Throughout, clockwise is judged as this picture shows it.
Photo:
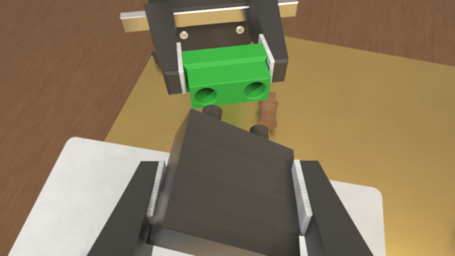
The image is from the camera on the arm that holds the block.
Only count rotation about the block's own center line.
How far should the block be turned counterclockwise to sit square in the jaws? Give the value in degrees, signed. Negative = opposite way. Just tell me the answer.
27
